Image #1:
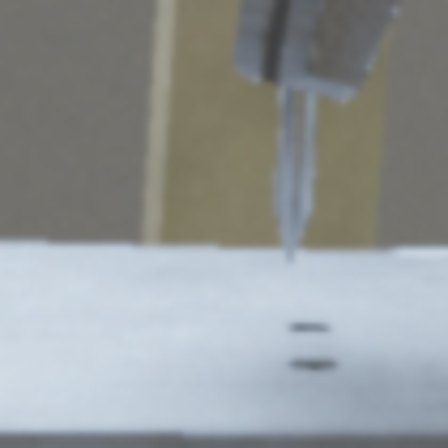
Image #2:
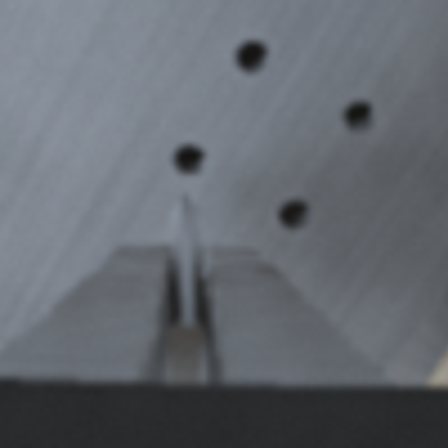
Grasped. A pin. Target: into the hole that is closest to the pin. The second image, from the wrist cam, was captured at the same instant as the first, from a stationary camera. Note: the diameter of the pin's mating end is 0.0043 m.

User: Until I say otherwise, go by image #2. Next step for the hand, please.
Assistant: Move the pin 3.0 mm toward the viewer. Then slide it straight in.
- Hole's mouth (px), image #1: [309, 327]
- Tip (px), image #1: [289, 261]
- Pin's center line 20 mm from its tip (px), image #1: [298, 96]
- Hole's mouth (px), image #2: [189, 159]
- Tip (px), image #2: [186, 197]
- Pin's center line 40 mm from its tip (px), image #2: [187, 335]
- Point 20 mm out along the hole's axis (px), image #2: [188, 212]
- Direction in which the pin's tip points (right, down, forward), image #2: [0.00, -0.42, 0.91]
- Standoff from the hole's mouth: 8.1 mm
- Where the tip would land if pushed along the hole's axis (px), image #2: [186, 176]
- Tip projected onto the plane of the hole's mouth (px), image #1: [285, 329]
